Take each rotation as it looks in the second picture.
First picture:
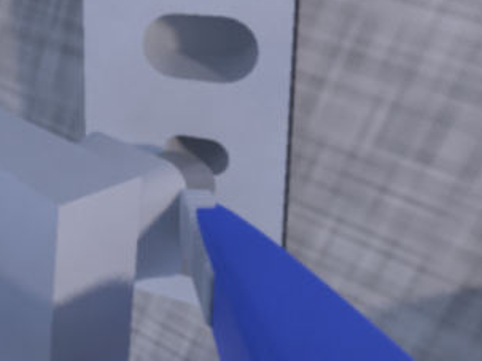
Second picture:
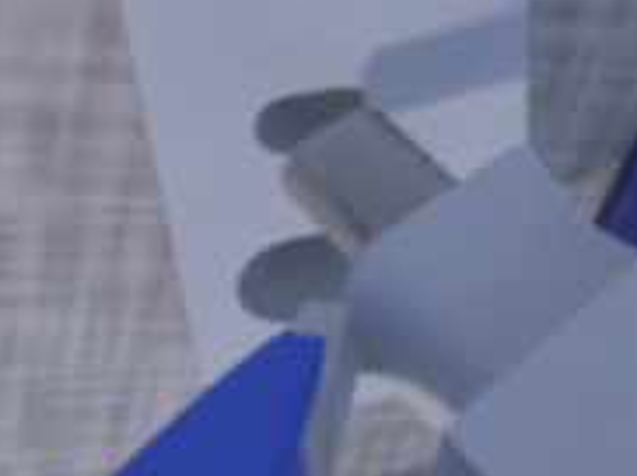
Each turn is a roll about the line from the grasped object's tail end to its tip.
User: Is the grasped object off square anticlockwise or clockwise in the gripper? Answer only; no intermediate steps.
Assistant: clockwise
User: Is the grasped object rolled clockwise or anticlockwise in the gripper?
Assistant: clockwise
